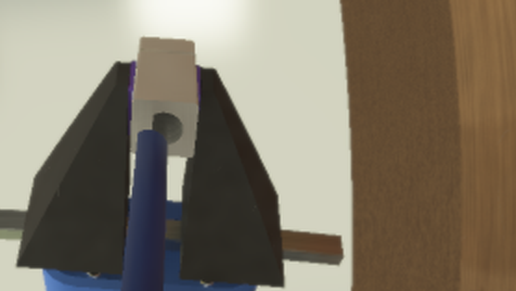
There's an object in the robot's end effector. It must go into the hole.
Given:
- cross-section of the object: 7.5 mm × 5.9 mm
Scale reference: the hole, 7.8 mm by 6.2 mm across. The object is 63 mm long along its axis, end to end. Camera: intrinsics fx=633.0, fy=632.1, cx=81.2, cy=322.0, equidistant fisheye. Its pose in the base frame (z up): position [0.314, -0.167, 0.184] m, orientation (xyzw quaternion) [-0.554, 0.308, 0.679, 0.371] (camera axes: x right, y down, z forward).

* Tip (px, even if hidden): (148, 145)
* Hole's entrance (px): (163, 129)
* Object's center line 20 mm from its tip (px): (144, 203)
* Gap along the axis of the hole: 6 mm
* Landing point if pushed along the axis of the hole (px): (149, 128)
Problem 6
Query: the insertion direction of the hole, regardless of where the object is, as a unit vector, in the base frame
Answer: [0.29, 0.96, 0.00]
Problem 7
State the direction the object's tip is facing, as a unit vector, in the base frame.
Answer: [0.22, 0.98, 0.01]
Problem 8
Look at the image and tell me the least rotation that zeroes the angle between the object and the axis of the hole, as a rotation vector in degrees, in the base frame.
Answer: [0, 0, -4]
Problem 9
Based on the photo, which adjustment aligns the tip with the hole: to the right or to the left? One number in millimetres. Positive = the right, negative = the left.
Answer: 3
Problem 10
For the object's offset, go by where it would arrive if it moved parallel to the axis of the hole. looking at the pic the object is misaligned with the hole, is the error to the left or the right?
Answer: to the left
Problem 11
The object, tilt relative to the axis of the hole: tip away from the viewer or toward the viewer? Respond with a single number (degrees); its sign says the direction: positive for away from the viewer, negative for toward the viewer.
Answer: 4
